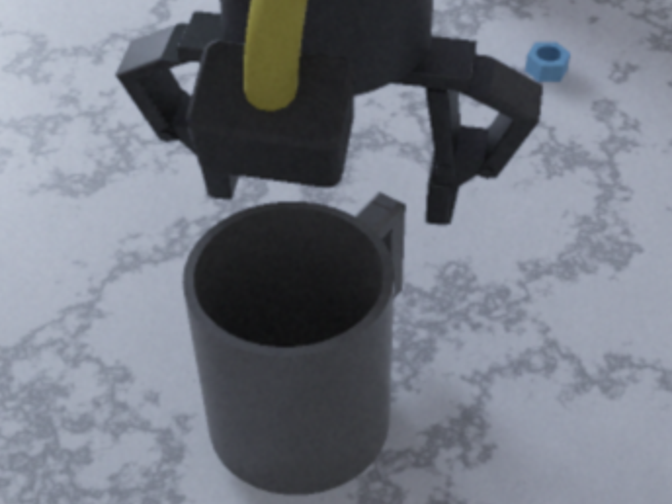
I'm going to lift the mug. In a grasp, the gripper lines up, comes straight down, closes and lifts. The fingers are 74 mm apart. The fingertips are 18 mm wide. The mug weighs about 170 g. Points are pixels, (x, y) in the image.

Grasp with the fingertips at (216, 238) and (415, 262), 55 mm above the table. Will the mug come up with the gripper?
Yes
